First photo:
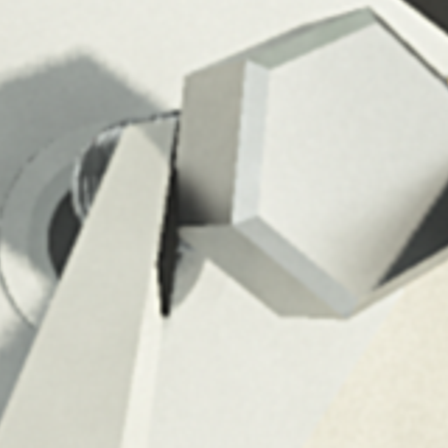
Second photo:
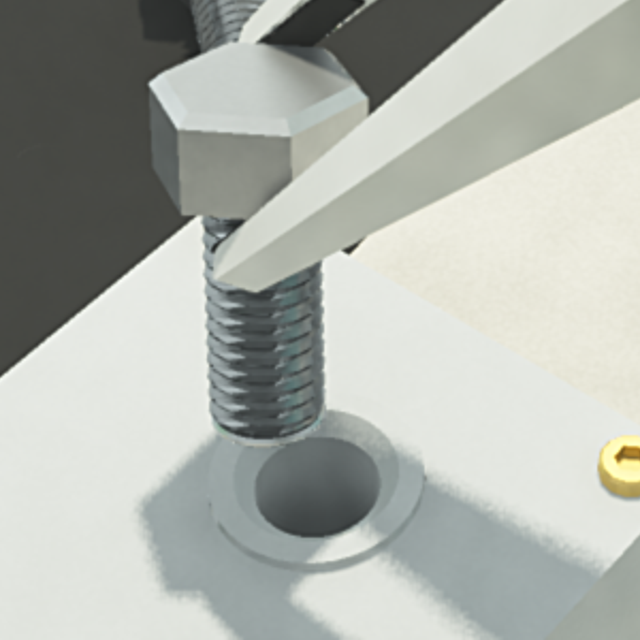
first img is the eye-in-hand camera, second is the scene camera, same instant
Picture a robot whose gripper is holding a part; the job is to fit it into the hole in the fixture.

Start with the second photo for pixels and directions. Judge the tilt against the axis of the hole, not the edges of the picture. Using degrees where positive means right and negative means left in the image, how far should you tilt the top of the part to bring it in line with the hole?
-3°
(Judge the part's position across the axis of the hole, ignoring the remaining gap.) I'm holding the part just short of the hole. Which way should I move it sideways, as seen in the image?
Right.
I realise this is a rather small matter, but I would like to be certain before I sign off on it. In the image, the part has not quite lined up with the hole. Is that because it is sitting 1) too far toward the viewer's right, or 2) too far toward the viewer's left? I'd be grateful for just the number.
2
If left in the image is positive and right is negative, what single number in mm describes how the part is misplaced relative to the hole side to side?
+4.3 mm
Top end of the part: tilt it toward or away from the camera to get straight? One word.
toward
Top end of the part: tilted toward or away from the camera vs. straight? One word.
away
